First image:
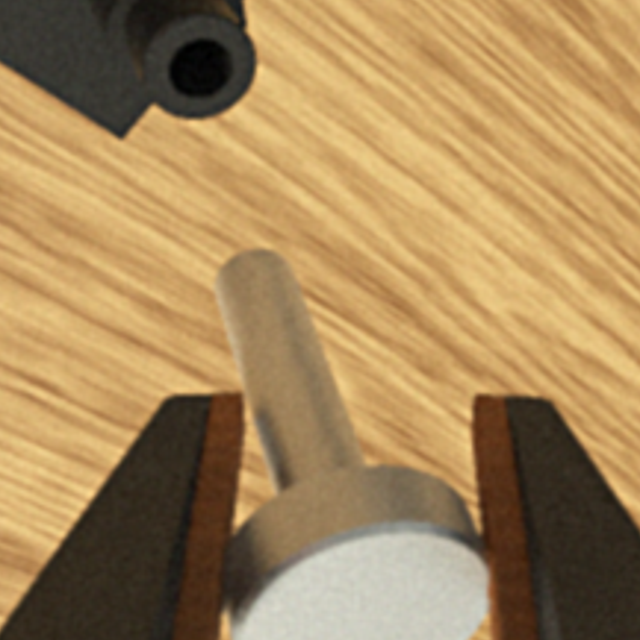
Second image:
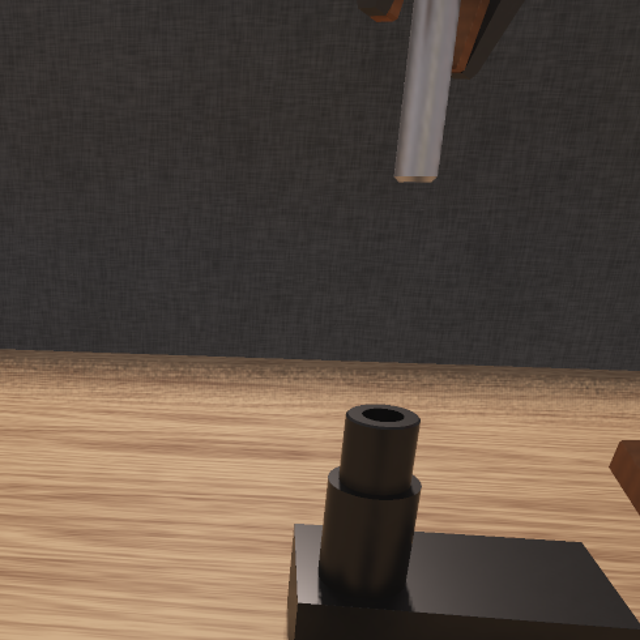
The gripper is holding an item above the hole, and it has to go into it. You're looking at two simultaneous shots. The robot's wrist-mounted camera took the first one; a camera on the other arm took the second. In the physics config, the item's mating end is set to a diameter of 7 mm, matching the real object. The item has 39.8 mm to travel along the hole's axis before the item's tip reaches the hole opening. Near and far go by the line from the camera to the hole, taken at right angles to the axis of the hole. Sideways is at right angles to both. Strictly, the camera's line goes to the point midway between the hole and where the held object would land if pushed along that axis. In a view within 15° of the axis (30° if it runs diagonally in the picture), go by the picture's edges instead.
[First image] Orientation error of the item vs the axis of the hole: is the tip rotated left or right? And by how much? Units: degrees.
right, 4°

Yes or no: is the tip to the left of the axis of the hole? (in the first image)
yes

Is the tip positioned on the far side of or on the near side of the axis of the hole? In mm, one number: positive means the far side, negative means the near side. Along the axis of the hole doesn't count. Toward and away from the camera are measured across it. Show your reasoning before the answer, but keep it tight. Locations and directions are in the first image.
The first image: tip at (252, 276), hole at (200, 68)
The second image: tip at (414, 182), hole at (383, 415)
Let g be the gap along the axis, d the offset away from the first image's camera, and s the offset to the right in the first image
s ≈ -5.1 mm
In the first image it looks 17.9 mm out along the axis: 0.43 g + 0.9 d + 0.04 s = 17.9
In the second image it looks 39.3 mm out along the axis: 0.95 g + 0.08 d - 0.31 s = 39.3
Solving: g = 39.6 mm, d = 1.2 mm
Answer: +1.2

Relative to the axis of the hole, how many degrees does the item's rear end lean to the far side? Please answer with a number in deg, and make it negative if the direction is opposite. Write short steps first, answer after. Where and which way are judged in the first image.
Tip at (252, 276)
30 mm back along its center line: (335, 523)
If it were straight, that would be at (360, 501)
The difference has a component of 10.0 px to the far side
At about 9.87 px/mm, that's 10.0 / 9.87 = 1.0 mm
Its rear end leans asin(1.0 / 30) = 2° that way, so its tip points to the near side
Answer: +2
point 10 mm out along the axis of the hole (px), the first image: (220, 102)
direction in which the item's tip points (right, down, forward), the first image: [-0.21, -0.70, 0.68]
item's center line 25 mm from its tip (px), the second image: (435, 11)
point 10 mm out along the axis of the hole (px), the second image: (390, 362)
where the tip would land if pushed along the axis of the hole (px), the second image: (384, 406)
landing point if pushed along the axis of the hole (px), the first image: (166, 98)

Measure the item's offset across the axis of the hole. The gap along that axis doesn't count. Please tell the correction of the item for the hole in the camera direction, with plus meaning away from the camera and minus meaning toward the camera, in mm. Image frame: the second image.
-5.2 mm

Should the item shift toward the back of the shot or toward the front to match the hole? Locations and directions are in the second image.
Toward the front
